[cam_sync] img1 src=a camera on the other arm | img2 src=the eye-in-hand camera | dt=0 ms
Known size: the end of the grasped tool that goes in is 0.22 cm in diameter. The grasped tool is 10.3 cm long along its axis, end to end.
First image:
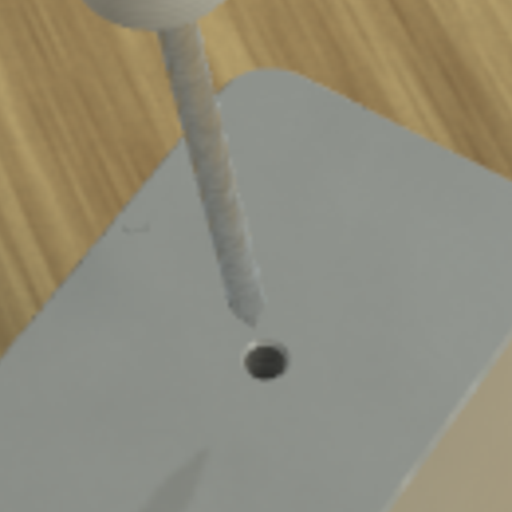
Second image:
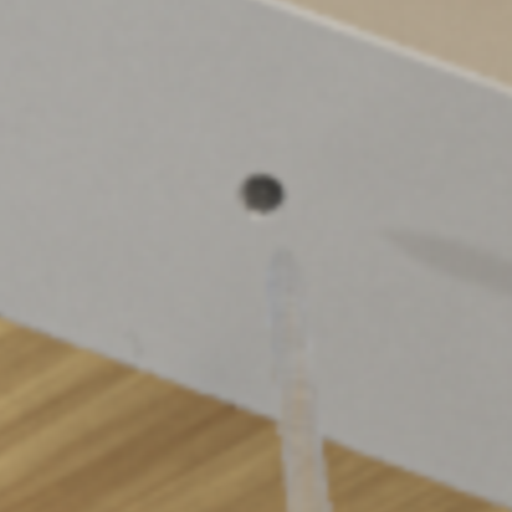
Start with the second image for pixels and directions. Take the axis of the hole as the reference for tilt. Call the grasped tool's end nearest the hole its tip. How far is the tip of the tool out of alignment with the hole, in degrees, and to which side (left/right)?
10 degrees, left
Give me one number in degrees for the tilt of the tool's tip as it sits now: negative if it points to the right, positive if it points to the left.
+10°
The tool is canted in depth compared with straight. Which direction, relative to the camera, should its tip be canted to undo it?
Away from the camera
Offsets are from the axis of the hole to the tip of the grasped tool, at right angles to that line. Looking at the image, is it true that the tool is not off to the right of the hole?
No
